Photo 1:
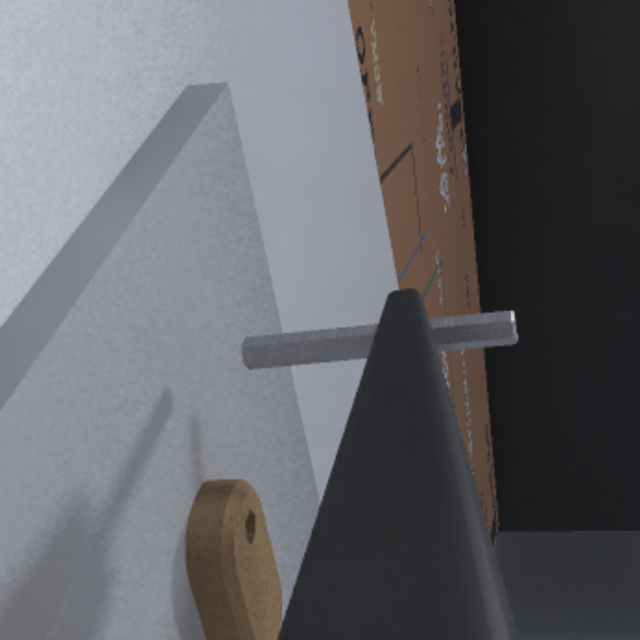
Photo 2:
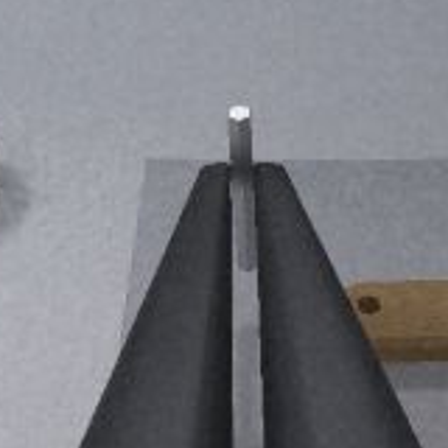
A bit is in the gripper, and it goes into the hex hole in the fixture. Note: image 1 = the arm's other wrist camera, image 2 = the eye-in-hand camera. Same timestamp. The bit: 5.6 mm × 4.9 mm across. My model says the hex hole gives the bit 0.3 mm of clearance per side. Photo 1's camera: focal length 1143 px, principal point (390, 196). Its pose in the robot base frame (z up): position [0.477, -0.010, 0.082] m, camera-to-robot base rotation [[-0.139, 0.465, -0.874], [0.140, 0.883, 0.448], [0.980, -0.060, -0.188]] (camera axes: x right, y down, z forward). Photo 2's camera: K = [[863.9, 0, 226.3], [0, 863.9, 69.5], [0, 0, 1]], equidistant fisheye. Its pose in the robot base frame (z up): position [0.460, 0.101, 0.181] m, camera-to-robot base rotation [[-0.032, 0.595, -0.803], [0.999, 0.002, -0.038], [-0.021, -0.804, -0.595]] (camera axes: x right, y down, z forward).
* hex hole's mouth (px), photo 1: (250, 527)
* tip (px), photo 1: (245, 353)
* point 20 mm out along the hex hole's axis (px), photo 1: (362, 526)
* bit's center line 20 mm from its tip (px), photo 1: (359, 342)
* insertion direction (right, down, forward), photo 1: [-0.98, 0.06, 0.19]
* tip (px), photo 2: (247, 265)
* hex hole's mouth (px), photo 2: (368, 304)
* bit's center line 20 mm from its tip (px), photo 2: (244, 205)
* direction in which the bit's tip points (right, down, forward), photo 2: [0.05, 0.83, 0.55]
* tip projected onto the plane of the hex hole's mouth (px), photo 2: (247, 271)
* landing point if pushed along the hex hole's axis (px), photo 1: (233, 354)
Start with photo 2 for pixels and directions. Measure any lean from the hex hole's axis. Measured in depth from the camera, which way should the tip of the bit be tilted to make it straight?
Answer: Away from the camera
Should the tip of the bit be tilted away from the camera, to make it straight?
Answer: Yes
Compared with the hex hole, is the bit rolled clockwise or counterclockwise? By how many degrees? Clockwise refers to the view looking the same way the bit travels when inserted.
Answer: counterclockwise, 2 degrees
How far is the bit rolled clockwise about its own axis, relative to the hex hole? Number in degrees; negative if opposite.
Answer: -2
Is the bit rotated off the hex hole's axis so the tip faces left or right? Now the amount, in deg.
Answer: right, 2 degrees
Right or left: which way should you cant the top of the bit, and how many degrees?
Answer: Right, 2 degrees
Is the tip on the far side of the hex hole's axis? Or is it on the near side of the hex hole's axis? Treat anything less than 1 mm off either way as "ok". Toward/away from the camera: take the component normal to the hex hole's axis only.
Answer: far side
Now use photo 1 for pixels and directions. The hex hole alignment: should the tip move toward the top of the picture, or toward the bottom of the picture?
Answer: down
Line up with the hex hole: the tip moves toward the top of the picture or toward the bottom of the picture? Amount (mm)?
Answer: down, 29 mm
